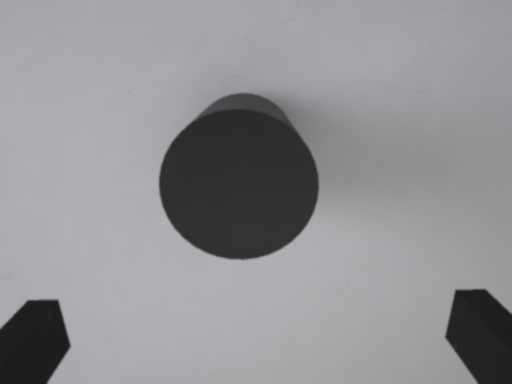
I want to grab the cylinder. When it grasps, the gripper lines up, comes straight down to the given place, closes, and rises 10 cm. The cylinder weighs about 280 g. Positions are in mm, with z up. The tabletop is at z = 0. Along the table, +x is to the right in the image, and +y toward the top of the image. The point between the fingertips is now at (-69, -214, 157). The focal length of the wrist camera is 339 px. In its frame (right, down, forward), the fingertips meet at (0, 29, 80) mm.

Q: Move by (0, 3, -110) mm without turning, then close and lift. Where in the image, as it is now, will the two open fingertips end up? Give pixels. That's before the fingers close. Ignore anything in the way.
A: (171, 170) and (337, 166)

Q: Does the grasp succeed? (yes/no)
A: yes

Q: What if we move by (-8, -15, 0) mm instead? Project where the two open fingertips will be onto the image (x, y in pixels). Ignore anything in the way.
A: (49, 367) and (405, 358)

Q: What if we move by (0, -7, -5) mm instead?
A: (84, 327) and (429, 319)
